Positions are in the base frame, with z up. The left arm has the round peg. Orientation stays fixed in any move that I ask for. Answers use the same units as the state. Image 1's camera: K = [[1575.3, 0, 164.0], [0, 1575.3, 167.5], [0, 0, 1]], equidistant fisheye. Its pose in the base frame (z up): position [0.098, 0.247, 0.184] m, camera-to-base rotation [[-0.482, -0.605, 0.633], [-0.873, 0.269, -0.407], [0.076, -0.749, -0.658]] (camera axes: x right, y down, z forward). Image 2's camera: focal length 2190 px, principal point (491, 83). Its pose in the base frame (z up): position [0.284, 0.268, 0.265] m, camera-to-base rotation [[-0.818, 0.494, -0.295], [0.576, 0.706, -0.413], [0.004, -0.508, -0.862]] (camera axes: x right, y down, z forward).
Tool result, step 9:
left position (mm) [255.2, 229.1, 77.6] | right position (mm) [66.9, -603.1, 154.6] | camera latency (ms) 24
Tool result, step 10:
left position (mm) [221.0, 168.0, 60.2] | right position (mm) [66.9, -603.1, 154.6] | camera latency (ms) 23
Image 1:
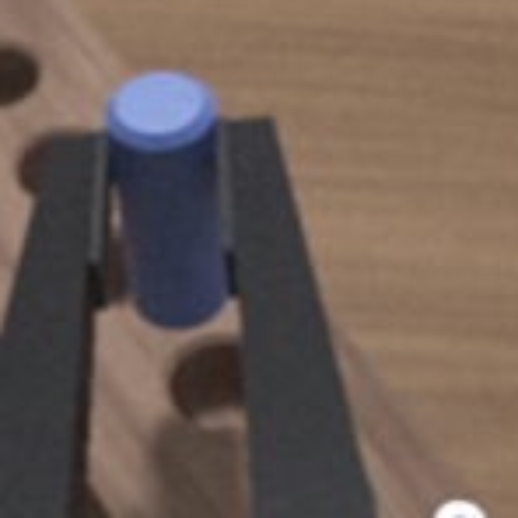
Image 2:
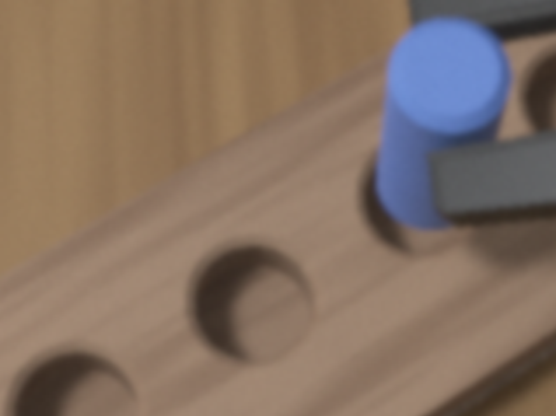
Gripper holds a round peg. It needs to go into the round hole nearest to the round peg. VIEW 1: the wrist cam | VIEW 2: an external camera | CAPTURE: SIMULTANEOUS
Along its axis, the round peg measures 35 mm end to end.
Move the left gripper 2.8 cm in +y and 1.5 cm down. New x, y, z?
[221.0, 196.0, 45.2]
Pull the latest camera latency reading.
23 ms
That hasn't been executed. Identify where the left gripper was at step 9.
[255.2, 229.1, 77.6]
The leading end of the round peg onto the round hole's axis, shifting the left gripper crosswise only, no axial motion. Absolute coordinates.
[218.2, 165.2, 60.8]
